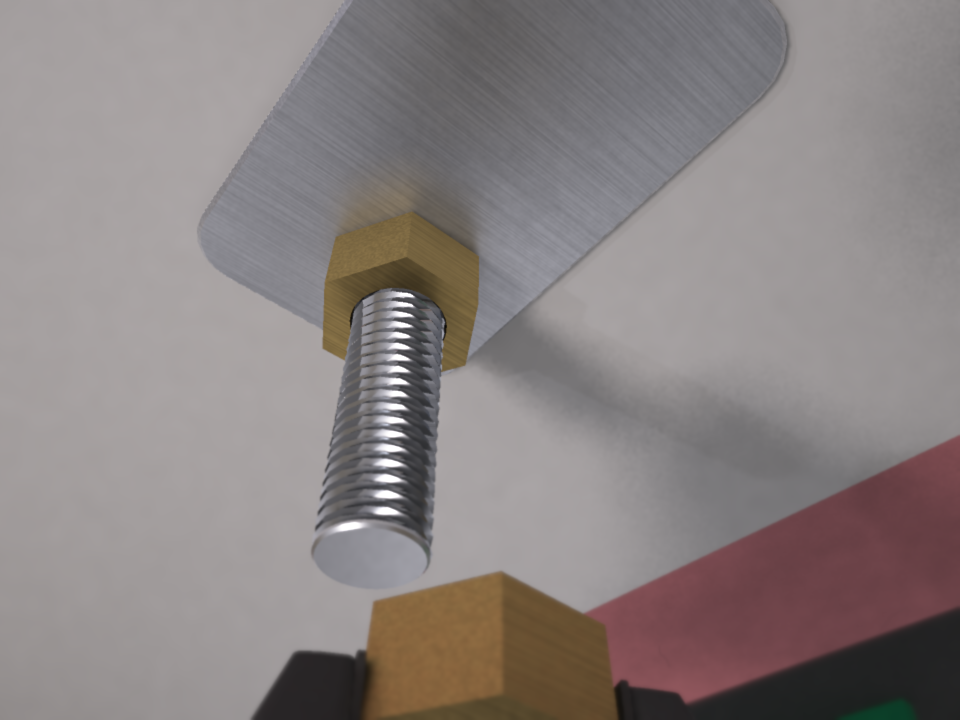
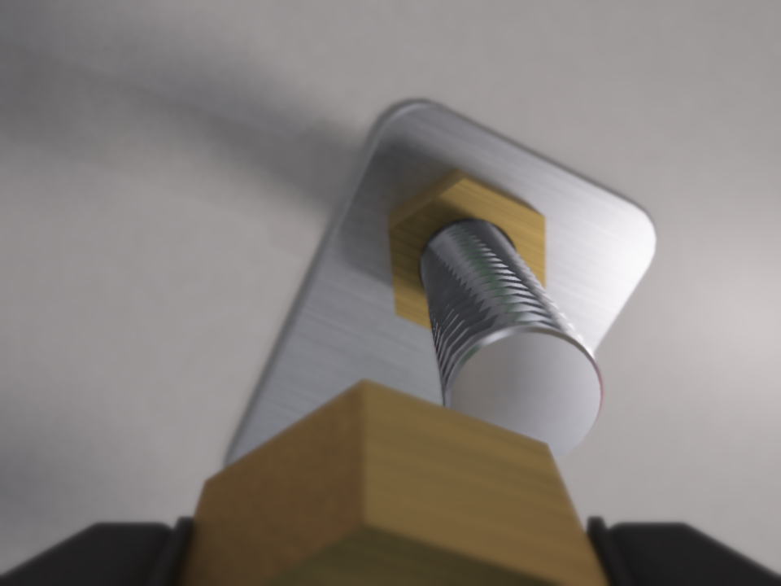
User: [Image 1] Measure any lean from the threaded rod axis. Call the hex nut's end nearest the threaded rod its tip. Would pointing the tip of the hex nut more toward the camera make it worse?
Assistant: No
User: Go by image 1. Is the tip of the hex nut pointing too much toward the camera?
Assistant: No
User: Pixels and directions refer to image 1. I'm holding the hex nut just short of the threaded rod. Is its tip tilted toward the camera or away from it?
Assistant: Away from the camera.
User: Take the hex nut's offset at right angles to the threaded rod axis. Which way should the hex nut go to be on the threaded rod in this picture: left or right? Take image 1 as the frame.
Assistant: left
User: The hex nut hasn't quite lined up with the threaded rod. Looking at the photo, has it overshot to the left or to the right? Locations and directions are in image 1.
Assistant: It has overshot to the right.
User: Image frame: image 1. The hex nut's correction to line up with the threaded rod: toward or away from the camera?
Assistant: Away
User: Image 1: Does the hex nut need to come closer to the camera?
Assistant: No.
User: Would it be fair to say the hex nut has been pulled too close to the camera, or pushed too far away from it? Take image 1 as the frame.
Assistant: pulled
